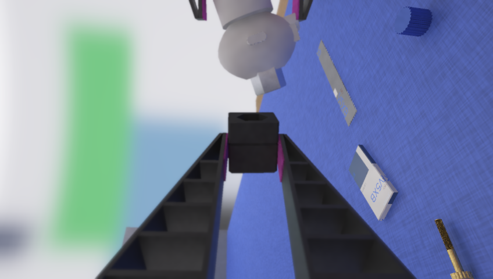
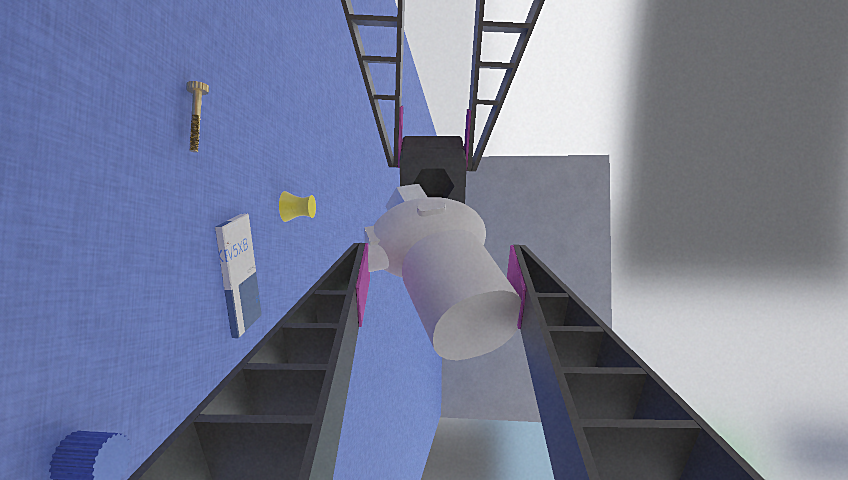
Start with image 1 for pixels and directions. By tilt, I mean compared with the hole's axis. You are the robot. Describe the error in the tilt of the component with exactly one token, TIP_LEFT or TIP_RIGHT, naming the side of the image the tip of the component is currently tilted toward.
TIP_RIGHT
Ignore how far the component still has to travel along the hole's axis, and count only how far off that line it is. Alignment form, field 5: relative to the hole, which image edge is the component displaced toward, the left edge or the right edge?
Right edge
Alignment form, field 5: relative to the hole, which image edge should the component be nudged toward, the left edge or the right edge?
Left edge
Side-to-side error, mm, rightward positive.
8 mm
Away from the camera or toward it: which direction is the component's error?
Away from the camera.
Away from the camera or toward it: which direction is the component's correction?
Toward the camera.
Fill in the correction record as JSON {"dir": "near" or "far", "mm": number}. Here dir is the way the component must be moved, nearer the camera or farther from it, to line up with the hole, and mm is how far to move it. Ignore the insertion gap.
{"dir": "near", "mm": 1}
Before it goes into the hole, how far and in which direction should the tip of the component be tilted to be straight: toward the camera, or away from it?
6° away from the camera
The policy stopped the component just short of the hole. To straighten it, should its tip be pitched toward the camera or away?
Its tip should be pitched away from the camera.
